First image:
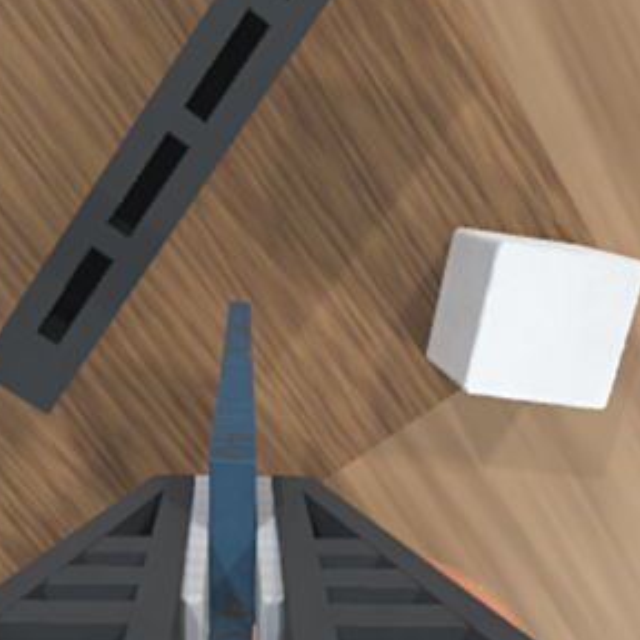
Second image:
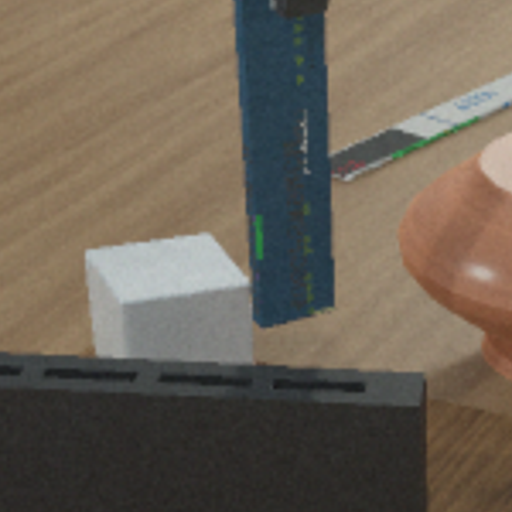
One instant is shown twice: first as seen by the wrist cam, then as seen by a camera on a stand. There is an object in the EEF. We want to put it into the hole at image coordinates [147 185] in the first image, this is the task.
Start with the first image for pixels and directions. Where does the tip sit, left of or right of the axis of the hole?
right
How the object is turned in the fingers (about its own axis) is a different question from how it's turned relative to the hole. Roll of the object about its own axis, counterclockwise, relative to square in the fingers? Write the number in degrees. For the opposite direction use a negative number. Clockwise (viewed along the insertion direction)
0
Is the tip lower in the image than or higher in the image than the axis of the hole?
lower
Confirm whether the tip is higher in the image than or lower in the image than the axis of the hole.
lower
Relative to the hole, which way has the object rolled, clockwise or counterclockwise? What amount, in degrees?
counterclockwise, 35 degrees
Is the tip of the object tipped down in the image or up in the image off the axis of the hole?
down
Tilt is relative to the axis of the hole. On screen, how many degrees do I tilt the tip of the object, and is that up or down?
2°, up
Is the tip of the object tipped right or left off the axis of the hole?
right
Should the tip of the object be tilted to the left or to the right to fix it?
The tip should be tilted to the left.
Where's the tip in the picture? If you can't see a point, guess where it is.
[239, 350]
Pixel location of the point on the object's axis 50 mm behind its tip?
[236, 427]
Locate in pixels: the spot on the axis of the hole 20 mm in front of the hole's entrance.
[144, 192]
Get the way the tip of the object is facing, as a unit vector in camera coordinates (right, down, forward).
[0.01, -0.26, 0.96]
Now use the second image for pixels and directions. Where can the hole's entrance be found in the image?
[205, 379]
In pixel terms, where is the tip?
[294, 316]
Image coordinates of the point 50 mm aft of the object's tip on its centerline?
[284, 116]
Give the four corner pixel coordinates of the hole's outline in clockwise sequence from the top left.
[161, 372], [252, 376], [249, 386], [158, 382]
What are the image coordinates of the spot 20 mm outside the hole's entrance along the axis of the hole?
[198, 295]
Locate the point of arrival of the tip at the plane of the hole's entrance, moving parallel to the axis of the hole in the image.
[294, 320]
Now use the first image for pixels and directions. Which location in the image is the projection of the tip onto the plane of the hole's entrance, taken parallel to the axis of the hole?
[238, 349]
